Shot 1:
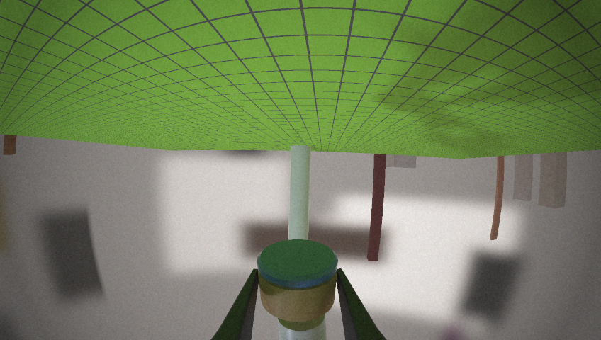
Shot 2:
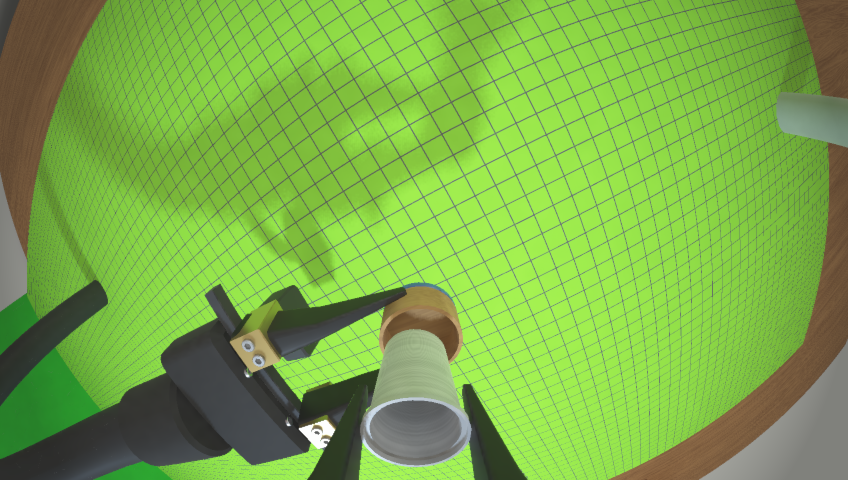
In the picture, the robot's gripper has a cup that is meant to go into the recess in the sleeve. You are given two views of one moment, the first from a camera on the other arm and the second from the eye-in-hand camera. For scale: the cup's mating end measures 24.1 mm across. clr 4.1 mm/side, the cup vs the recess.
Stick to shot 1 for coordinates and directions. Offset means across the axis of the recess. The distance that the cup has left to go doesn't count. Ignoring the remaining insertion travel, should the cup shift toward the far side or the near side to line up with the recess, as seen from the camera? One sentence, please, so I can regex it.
It should shift toward the far side.

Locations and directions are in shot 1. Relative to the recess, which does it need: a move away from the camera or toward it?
away

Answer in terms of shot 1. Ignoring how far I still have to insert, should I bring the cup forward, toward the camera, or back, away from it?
I should bring it back.

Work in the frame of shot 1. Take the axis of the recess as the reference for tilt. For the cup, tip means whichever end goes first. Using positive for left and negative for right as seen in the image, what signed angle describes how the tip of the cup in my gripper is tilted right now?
3°

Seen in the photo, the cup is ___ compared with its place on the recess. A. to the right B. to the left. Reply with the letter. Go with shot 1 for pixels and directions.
A
